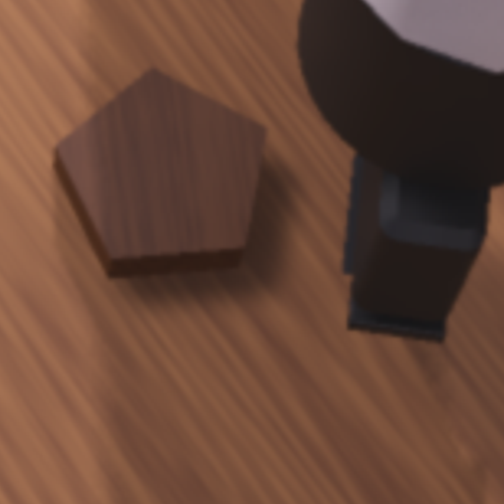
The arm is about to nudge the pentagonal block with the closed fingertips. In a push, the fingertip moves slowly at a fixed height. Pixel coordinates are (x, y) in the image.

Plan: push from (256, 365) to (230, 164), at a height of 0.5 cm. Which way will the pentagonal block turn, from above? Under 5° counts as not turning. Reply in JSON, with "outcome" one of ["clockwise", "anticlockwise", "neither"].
{"outcome": "anticlockwise"}
